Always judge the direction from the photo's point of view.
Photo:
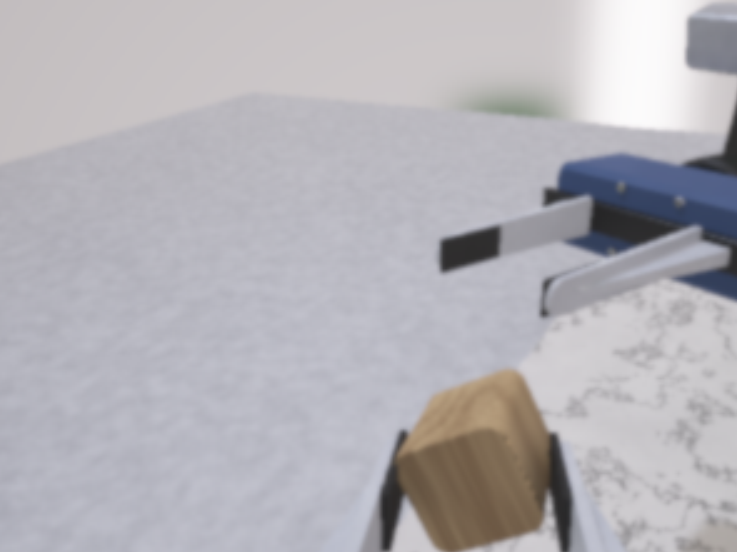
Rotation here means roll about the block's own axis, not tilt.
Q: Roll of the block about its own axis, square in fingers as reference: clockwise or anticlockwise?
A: anticlockwise
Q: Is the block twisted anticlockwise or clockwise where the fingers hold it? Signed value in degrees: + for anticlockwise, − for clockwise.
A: +25
